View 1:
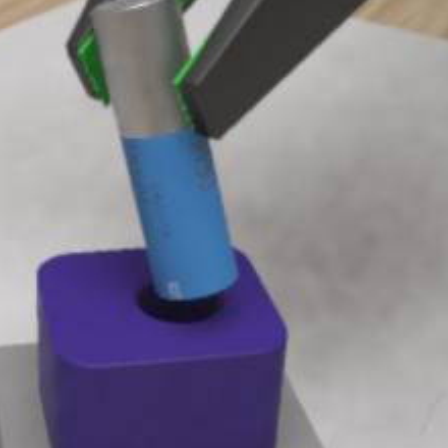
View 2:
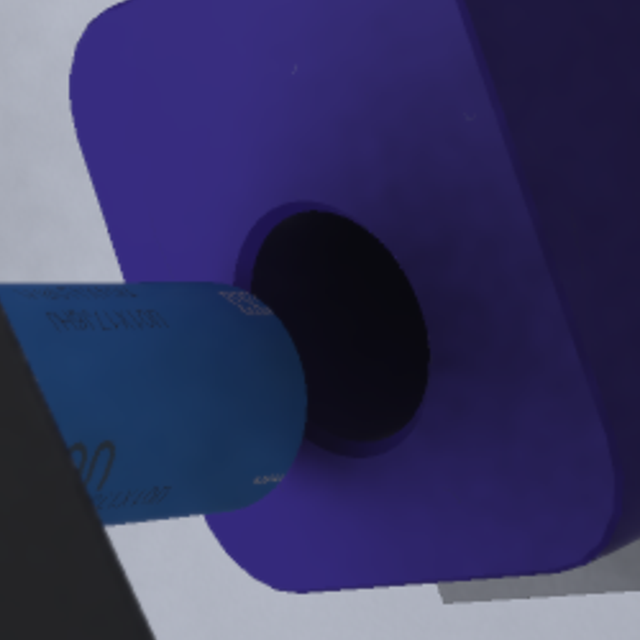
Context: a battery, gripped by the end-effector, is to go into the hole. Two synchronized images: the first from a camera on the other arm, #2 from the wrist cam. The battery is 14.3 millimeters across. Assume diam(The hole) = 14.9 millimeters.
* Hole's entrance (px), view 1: [178, 297]
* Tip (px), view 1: [197, 283]
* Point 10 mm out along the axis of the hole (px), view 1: [180, 249]
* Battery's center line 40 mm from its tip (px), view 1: [146, 59]
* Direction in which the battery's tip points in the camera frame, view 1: [0.25, 0.93, 0.28]
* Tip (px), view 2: [214, 396]
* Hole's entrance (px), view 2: [327, 329]
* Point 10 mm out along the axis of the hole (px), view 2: [208, 373]
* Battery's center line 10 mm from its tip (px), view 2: [110, 402]
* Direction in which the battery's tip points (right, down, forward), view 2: [0.74, 0.03, 0.67]
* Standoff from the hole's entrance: 6.0 mm
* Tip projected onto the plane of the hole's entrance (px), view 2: [283, 370]
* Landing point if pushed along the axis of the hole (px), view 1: [195, 312]
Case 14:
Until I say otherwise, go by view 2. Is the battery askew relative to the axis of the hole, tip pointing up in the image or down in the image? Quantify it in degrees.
Down, 10°
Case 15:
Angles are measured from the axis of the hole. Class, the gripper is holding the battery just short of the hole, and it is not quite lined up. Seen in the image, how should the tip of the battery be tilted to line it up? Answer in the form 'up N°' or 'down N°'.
up 10°
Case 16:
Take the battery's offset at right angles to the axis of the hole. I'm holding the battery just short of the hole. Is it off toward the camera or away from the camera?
It's off away from the camera.
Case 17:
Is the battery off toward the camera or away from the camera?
away from the camera
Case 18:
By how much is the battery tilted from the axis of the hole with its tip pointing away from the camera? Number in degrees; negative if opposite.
15
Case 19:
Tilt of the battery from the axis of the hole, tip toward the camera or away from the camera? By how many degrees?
Away, 15°
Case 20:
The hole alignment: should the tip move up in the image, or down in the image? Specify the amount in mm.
Up, 1.4 mm
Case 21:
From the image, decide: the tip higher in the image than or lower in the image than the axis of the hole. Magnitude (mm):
Lower, 1.4 mm
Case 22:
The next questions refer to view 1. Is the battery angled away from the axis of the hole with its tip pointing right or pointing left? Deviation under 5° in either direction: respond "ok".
Right
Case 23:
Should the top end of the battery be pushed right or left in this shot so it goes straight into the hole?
Right.
